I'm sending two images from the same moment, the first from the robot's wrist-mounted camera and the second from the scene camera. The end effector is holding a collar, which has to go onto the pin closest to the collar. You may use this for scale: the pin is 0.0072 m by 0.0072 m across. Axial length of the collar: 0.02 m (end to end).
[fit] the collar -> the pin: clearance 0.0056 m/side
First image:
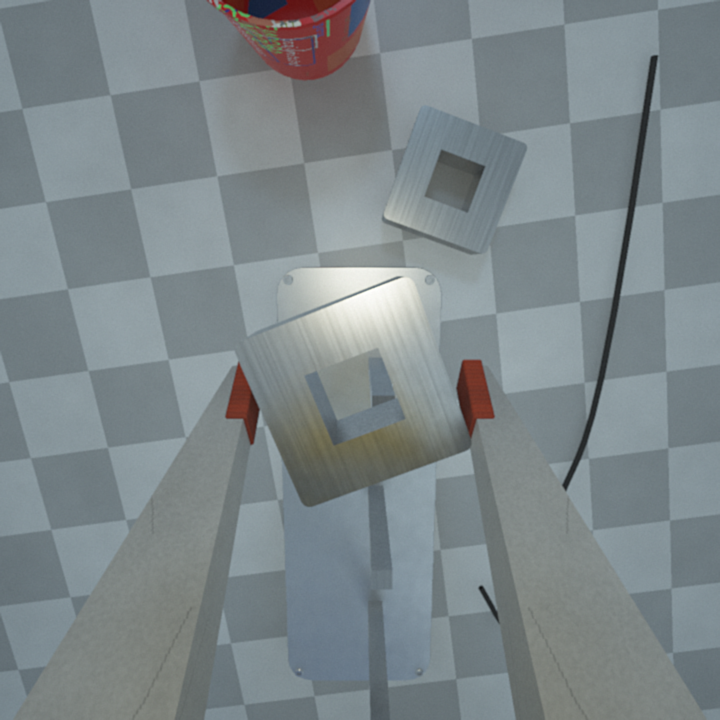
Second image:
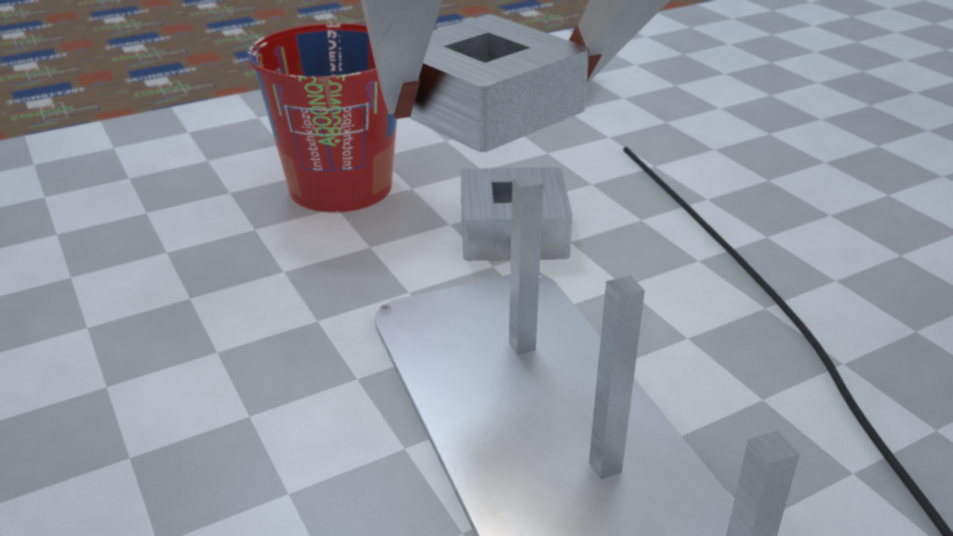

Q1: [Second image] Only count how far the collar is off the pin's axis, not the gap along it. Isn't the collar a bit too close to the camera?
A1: No
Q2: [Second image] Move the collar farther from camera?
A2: No
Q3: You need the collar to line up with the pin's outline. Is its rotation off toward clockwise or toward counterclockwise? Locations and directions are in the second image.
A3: It's off toward counterclockwise.
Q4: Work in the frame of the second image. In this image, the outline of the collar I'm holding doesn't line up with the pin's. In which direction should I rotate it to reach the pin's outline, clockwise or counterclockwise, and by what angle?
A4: Clockwise, 21°.
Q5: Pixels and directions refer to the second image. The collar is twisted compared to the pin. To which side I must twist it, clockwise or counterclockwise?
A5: Clockwise
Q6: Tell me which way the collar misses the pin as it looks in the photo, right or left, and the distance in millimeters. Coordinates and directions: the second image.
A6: Left, 13 millimeters
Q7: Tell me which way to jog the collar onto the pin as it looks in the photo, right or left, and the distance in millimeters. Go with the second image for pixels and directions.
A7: Right, 13 millimeters
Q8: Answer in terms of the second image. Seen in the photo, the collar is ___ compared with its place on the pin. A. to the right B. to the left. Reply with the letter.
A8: B
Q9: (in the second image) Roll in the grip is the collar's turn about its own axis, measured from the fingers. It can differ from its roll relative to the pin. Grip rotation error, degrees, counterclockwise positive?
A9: +21°
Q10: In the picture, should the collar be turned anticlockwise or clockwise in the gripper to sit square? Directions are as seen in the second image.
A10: clockwise
